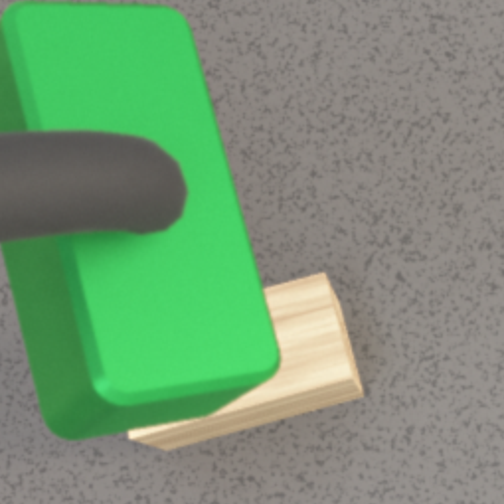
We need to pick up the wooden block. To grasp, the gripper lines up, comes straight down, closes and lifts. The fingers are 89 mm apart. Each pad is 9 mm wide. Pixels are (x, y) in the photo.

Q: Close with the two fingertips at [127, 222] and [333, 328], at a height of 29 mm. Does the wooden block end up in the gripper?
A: No.
